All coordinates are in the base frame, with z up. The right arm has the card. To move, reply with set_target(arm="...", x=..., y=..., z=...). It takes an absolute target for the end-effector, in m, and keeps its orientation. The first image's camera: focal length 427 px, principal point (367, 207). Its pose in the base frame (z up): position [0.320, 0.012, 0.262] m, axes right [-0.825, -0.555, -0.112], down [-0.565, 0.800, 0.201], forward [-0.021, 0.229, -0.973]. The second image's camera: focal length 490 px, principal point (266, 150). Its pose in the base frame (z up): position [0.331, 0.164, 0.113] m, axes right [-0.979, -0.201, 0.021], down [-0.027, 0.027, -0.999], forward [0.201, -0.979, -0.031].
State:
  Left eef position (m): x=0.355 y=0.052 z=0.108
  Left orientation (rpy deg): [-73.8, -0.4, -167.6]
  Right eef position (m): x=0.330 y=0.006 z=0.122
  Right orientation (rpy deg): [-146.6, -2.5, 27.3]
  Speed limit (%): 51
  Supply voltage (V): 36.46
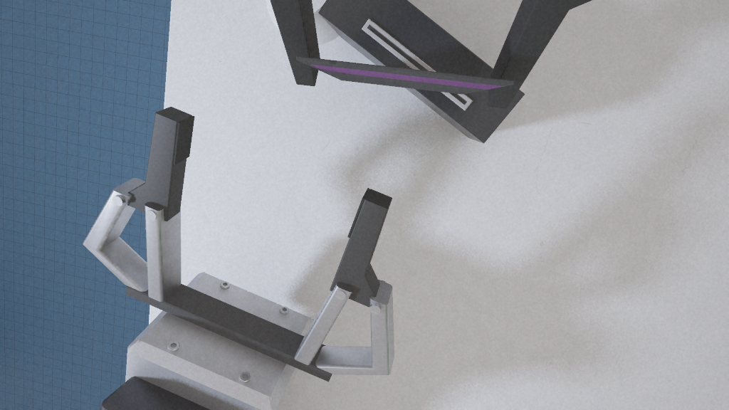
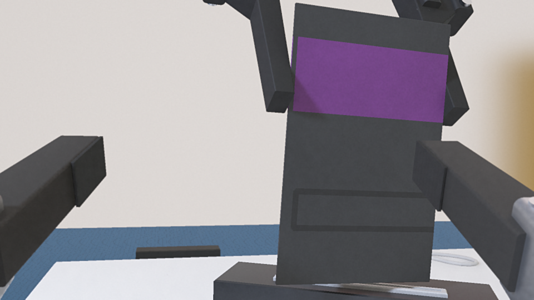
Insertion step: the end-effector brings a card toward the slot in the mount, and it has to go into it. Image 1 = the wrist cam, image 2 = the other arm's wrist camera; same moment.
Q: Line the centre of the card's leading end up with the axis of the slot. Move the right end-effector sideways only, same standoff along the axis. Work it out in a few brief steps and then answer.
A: Now at x=0.330 y=0.006 z=0.122
Move by x=0.000 y=-0.011 z=0.000
x: 0.330 + 0.000 = 0.330
y: 0.006 - 0.011 = -0.005
z: 0.122 + 0.000 = 0.122
=> set_target(arm="right", x=0.330, y=-0.005, z=0.122)
